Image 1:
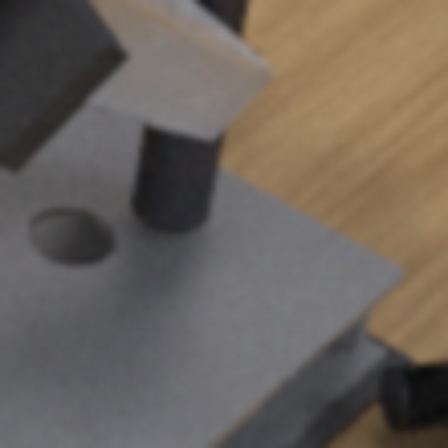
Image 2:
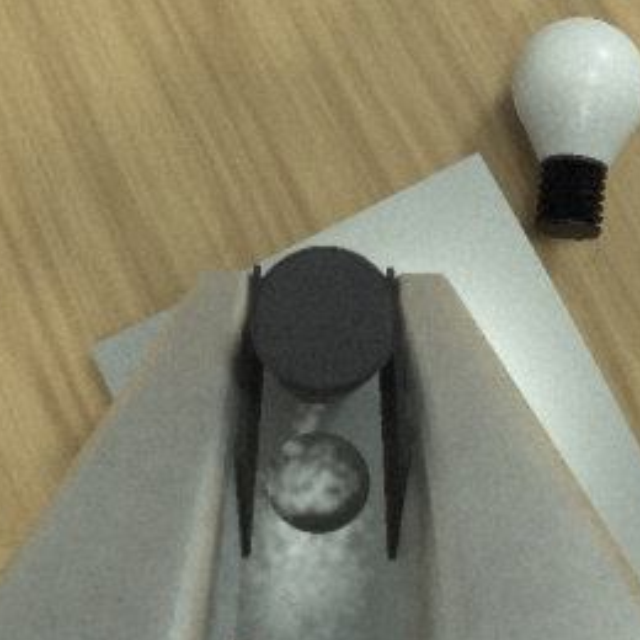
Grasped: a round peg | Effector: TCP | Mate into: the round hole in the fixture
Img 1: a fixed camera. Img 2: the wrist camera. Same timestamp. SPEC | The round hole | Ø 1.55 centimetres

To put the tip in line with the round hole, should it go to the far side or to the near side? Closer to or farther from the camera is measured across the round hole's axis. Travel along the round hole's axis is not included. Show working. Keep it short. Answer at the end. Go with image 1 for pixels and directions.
Tip at (170,209), round hole at (71,236)
Gap along the axis ≈ 1.4 mm
Pushed straight in, it lands at (168,215)
Its miss has a component of 37.4 px to the far side
Scale that way ≈ 3.79 px/mm
Offset = 37.4 / 3.79 = 9.9 mm
Final answer: near side
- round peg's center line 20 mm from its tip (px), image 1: (185,121)
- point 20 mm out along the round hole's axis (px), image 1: (86,147)
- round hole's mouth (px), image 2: (318,483)
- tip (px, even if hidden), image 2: (320,359)
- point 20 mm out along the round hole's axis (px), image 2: (319,492)
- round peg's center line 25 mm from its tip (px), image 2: (321,345)
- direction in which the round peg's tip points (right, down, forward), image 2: [0.02, 0.24, 0.97]
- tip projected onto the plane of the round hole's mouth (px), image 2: (320,359)
